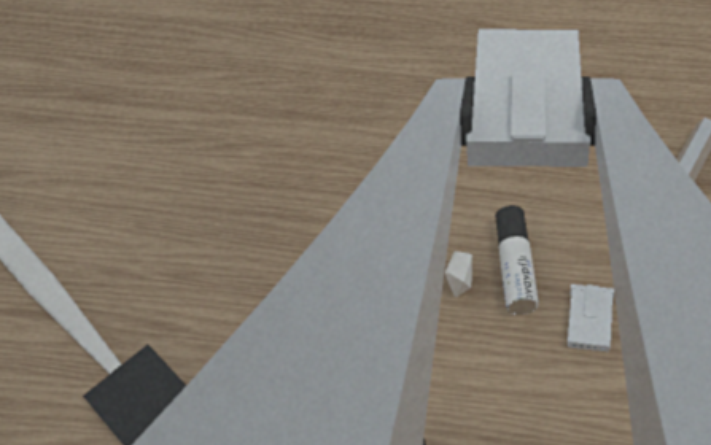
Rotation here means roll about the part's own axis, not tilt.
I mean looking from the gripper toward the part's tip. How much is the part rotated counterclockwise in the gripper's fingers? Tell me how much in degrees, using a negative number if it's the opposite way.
-1

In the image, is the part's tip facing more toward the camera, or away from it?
away
